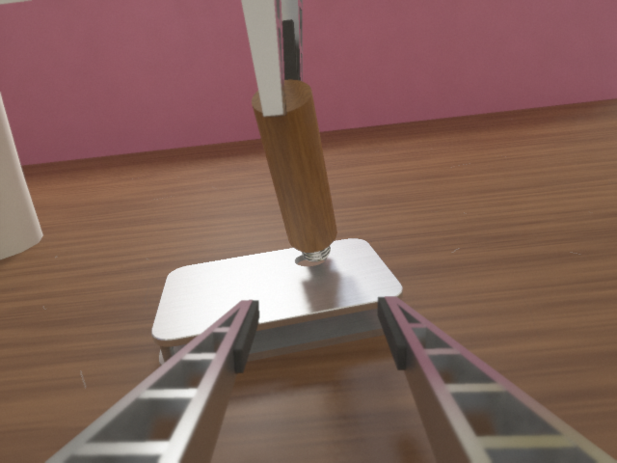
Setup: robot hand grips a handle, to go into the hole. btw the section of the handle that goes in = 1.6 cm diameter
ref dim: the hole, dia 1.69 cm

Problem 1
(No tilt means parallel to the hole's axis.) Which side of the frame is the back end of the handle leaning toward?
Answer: Left
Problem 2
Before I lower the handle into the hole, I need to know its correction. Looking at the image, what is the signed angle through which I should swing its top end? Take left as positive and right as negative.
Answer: -4.3°
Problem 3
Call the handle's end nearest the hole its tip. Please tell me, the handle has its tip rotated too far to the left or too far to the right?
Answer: Too far to the right.
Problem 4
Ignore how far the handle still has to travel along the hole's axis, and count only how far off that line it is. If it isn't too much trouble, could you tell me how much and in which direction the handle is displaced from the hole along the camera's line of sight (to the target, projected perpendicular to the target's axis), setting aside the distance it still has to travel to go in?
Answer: 2.3 mm away from the camera
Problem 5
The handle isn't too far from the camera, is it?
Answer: Yes, it is.
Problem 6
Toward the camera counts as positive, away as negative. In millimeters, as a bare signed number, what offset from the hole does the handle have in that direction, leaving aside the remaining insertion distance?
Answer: -2.3
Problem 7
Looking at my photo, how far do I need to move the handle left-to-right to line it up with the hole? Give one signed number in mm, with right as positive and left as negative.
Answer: -3.6 mm
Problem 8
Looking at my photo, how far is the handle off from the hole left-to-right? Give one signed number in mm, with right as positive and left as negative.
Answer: +3.6 mm
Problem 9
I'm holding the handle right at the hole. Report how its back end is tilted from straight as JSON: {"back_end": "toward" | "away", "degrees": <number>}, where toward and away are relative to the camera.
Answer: {"back_end": "toward", "degrees": 25.9}
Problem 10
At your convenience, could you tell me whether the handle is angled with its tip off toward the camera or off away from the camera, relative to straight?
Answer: Away
